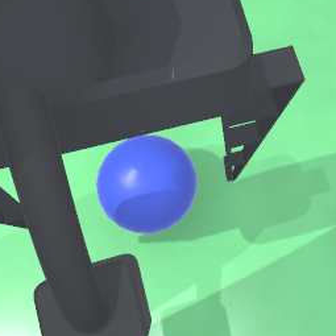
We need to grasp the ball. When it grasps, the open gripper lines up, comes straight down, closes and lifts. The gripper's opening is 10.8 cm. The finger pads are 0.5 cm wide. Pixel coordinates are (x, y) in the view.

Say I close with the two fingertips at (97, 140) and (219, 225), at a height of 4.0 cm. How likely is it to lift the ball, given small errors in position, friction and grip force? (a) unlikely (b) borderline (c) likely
c
